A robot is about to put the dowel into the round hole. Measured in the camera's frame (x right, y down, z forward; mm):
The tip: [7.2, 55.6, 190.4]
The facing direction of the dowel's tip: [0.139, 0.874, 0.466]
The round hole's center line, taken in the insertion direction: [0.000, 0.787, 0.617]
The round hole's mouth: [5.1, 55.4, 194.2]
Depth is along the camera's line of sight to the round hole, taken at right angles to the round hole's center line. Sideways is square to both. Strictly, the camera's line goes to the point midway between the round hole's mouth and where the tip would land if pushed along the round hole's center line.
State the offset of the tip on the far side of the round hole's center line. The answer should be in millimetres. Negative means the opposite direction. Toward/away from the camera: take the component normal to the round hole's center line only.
-3

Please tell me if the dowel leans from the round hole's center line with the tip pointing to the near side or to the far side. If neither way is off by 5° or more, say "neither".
near side

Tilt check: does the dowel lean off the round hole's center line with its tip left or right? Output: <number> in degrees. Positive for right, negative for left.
9

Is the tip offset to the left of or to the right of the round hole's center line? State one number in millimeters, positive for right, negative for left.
2
